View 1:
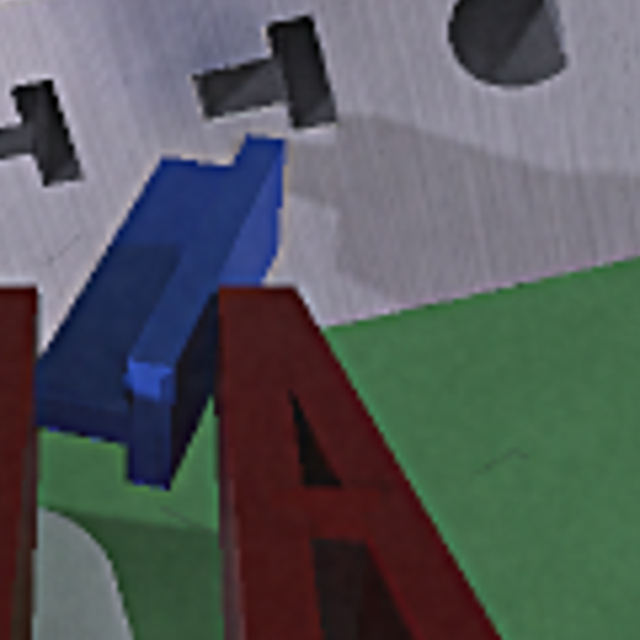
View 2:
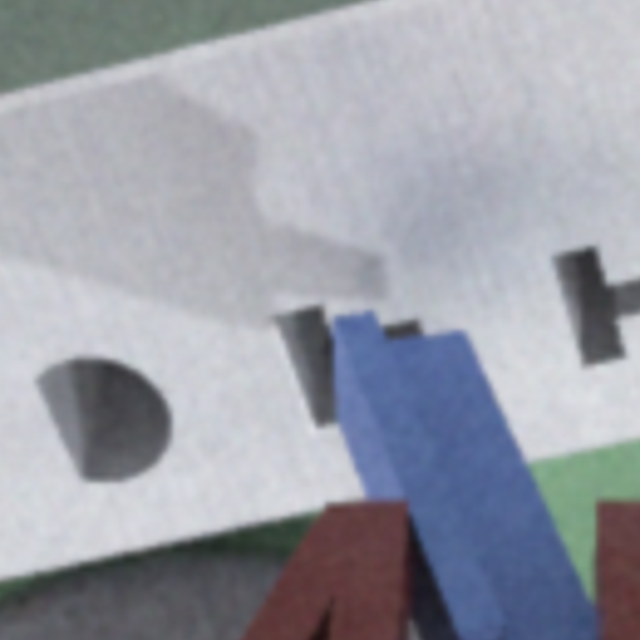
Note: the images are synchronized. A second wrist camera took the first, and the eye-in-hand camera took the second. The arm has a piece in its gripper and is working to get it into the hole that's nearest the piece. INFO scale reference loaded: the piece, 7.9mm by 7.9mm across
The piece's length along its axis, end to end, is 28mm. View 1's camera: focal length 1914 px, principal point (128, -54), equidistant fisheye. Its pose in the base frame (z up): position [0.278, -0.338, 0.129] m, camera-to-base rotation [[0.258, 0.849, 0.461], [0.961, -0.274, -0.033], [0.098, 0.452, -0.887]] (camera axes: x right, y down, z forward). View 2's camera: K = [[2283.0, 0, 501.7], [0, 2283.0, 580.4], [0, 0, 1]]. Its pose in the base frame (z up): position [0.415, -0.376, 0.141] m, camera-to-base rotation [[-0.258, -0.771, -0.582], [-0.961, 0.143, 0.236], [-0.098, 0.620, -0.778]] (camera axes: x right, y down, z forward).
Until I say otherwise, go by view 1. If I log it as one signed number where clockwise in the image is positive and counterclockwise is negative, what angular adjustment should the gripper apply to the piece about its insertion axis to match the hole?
-15°
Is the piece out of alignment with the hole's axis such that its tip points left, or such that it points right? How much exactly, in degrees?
right, 16 degrees
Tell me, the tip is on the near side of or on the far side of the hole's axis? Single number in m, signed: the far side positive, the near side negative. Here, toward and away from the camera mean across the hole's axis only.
+0.003
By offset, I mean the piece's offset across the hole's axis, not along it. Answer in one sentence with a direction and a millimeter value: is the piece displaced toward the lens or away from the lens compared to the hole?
It is displaced 3 mm away from the lens.
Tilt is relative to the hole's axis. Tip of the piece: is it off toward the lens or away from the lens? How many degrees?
Away from the lens, 9°
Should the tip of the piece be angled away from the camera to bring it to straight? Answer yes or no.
no
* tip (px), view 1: (223, 181)
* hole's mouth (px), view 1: (262, 85)
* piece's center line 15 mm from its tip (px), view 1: (160, 300)
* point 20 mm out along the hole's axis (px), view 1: (283, 275)
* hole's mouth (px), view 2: (360, 360)
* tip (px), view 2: (398, 354)
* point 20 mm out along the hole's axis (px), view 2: (341, 552)
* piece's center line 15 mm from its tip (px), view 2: (467, 519)
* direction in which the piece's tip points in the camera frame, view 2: [-0.28, -0.67, 0.69]
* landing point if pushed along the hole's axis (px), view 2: (401, 307)
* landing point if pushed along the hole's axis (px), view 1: (220, 134)
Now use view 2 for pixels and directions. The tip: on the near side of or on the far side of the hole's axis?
near side
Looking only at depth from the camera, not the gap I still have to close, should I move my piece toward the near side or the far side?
Toward the far side.
